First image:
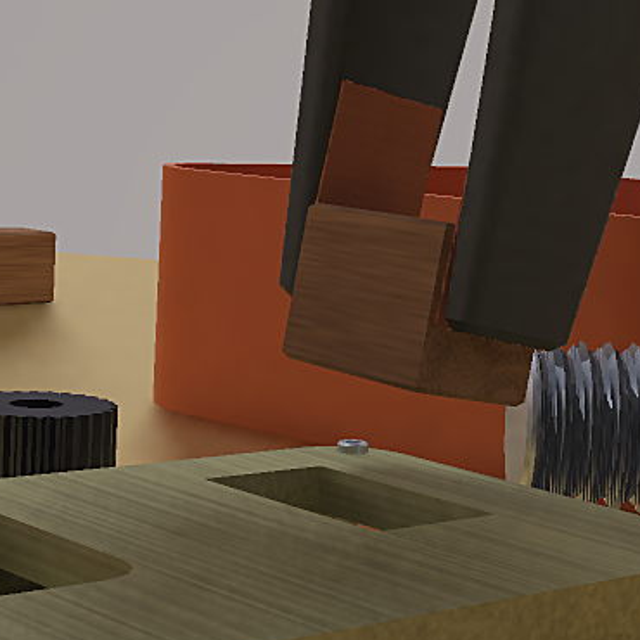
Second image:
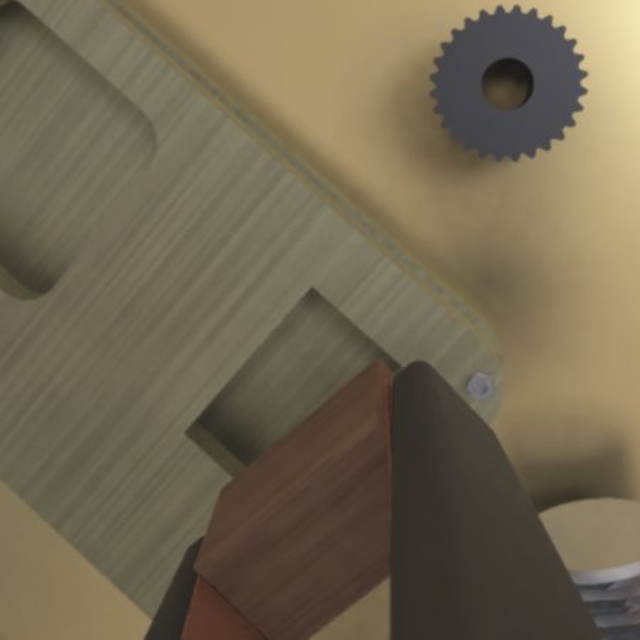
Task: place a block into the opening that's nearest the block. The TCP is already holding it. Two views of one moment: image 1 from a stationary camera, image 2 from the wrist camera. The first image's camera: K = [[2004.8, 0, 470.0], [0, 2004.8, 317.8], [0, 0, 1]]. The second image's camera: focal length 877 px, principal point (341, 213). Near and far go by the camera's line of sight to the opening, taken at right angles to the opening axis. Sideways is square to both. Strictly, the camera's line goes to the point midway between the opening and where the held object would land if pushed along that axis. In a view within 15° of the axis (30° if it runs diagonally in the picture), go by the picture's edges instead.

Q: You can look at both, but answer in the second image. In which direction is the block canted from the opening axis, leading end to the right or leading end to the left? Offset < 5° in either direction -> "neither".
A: Left
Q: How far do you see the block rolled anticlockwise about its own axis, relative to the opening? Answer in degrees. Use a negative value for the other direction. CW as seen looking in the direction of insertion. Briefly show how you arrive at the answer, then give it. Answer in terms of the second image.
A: Across its leading end, its midline runs from (302, 425) to (373, 498)
Matched to the opening, that would run from (297, 430) to (378, 494)
So it's rolled about 7° clockwise
So: -7
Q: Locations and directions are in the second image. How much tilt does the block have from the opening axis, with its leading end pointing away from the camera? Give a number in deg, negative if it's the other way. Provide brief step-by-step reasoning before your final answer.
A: Leading end at (338, 462)
20 mm back along its center line: (329, 539)
If it were straight, that would be at (312, 522)
The difference has a component of 7.6 px further from the camera
At about 7.33 px/mm, that's 7.6 / 7.33 = 1.0 mm
Its rear end leans asin(1.0 / 20) = 3° that way, so its leading end points nearer to the camera
So: -3
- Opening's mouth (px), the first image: (346, 496)
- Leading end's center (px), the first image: (398, 381)
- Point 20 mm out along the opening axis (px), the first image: (355, 340)
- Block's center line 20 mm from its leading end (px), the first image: (426, 231)
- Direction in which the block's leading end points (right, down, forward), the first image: [-0.18, 0.98, 0.02]
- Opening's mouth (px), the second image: (290, 400)
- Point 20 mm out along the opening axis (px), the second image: (260, 444)
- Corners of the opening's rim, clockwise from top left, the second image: (311, 285), (403, 367), (269, 511), (183, 432)
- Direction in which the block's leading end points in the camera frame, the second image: [0.05, -0.22, 0.97]
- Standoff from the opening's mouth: 13.7 mm
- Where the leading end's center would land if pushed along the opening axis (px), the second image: (351, 430)
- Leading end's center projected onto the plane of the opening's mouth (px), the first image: (392, 483)
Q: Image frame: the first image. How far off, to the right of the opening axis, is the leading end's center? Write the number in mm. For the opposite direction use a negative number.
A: 5.9
